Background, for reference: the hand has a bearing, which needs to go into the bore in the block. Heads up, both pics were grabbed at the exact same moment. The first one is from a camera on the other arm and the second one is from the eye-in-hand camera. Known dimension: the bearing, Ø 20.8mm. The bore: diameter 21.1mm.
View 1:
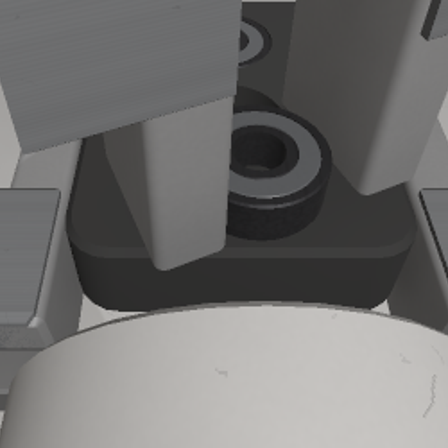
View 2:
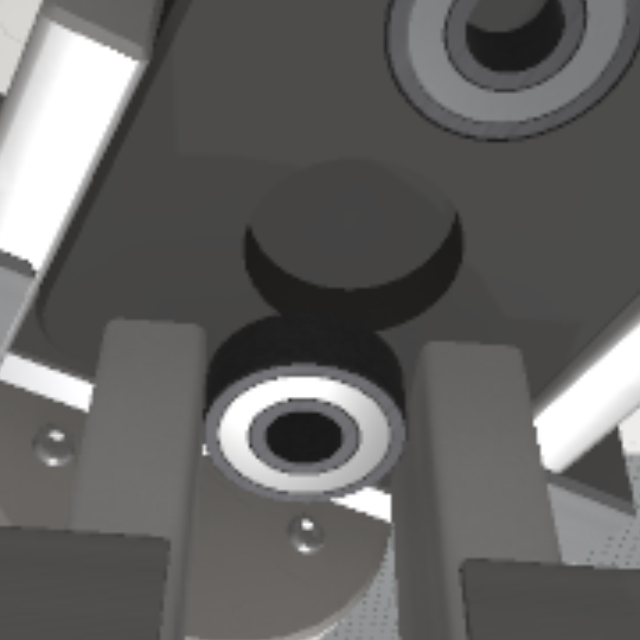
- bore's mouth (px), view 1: (226, 121)
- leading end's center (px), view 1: (255, 184)
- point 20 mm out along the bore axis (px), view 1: (231, 24)
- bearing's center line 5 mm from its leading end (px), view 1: (258, 161)
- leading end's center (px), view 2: (304, 386)
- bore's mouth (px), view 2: (352, 252)
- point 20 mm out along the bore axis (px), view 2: (358, 399)
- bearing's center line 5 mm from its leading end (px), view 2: (304, 421)
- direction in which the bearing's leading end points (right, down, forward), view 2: [0.04, -0.70, 0.71]
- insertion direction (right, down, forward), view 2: [0.04, -0.70, 0.71]
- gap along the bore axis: 1.9 mm
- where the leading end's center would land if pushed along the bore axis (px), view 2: (304, 374)
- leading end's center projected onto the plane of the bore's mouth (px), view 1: (254, 192)
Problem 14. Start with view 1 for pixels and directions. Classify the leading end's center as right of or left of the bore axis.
right
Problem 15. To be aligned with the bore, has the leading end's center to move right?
no
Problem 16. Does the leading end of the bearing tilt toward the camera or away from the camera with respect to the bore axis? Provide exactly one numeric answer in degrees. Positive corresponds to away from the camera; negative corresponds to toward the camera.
0.0
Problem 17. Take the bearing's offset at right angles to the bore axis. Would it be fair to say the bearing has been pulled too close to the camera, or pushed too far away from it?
pulled
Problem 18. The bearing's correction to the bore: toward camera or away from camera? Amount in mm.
Away from camera, 16.0 mm.
